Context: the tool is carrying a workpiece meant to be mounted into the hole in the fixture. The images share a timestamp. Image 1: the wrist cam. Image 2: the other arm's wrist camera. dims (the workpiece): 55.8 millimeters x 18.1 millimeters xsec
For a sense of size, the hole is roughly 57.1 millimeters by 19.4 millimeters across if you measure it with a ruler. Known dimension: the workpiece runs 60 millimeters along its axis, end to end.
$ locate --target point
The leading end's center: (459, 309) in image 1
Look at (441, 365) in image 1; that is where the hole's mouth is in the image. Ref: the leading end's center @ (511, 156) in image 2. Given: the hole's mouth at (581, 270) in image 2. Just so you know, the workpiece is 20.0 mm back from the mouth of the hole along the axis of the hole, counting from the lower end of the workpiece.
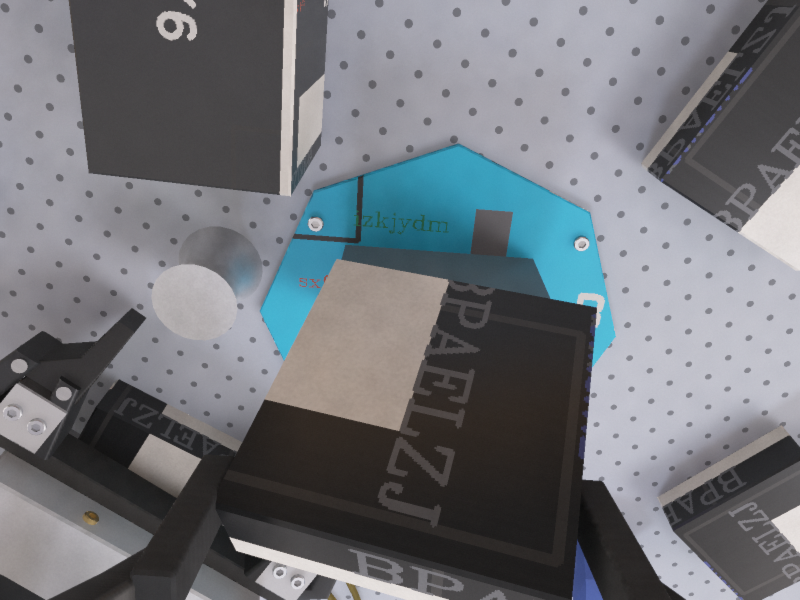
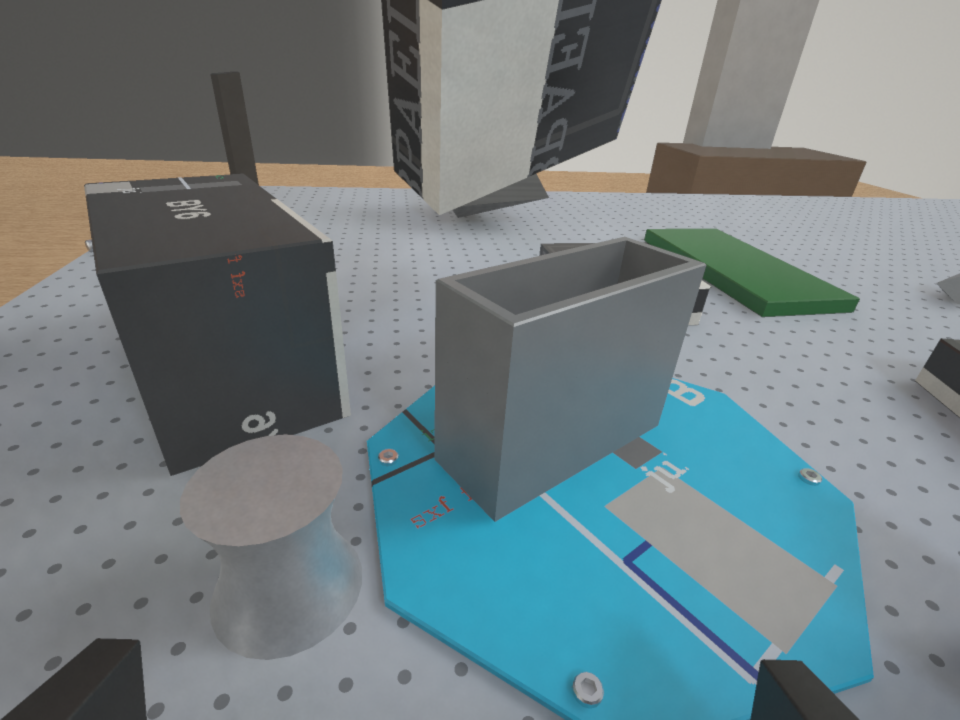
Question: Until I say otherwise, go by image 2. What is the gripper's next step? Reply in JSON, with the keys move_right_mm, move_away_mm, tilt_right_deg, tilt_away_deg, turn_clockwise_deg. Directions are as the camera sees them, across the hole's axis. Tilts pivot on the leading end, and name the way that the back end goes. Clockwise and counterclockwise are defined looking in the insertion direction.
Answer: {"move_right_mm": 19.5, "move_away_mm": -19.7, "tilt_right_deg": -5, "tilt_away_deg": 24, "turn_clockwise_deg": 2}

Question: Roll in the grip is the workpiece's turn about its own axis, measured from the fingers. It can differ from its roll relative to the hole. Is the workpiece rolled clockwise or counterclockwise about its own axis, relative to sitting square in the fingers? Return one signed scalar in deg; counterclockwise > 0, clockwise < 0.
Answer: 4

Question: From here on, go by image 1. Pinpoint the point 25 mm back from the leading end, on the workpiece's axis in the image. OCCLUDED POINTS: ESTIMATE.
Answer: (433, 399)

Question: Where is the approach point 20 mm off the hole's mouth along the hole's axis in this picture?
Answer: (444, 410)

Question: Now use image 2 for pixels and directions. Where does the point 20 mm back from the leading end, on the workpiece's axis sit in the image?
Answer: (524, 71)

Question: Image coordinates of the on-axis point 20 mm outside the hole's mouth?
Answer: (596, 178)

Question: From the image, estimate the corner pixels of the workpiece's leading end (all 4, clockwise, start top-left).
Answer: (398, 174), (568, 111), (611, 141), (440, 214)

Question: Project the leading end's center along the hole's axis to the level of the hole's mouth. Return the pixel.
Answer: (505, 237)

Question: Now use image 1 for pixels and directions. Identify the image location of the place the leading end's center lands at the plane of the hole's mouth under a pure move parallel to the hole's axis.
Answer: (454, 272)
